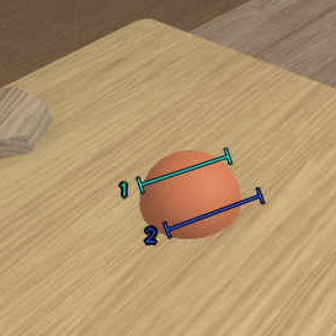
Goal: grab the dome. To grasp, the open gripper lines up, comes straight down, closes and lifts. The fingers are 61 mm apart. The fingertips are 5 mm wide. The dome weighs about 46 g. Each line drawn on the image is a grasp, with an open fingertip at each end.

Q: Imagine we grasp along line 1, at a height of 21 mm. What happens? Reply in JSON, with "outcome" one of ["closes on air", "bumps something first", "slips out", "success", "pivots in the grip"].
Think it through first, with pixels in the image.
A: Open fingertips: (140, 185) and (228, 156)
Way in: clear.
The fingers overlap it by 12 mm from their tips.
They meet a corner or a slope.
That's too steep for friction to hold.
Answer: {"outcome": "slips out"}
